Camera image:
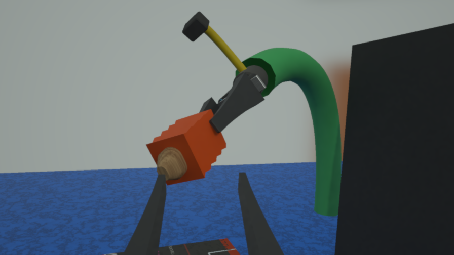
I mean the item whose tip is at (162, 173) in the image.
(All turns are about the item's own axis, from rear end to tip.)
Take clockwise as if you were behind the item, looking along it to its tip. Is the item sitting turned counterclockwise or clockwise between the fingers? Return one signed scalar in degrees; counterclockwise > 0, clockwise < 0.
16

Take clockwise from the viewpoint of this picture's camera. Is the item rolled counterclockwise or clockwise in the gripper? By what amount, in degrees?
16 degrees clockwise

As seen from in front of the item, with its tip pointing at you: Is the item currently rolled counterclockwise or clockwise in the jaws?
Clockwise

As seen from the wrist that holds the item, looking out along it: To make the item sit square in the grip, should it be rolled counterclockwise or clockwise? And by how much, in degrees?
16 degrees clockwise
